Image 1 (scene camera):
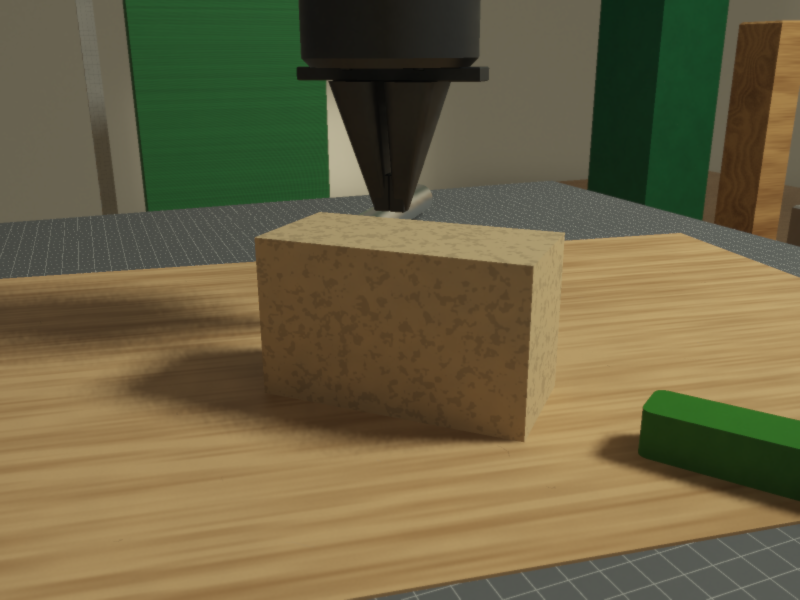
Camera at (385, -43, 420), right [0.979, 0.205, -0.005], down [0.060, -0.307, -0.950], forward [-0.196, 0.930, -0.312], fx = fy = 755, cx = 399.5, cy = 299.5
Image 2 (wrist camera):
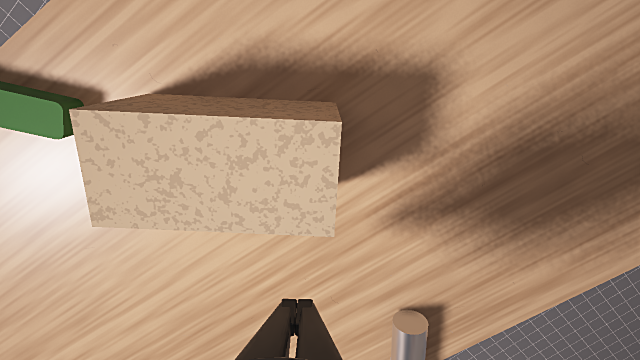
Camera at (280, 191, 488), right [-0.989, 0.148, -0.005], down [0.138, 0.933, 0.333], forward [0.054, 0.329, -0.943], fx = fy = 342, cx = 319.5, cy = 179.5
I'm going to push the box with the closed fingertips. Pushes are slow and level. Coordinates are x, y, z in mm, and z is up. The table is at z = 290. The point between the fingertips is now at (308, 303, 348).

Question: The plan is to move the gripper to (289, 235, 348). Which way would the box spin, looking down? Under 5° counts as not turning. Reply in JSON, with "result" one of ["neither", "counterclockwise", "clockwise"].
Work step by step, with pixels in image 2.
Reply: The push goes from (297, 304) to (313, 170).
In image 2, it goes mostly up.
The center of mass is at (229, 156). Projected to the push's height, it's at (214, 172).
The push's line passes right of the center of mass.
Pushing up, right of the center of mass, turns it counterclockwise.
Answer: {"result": "counterclockwise"}
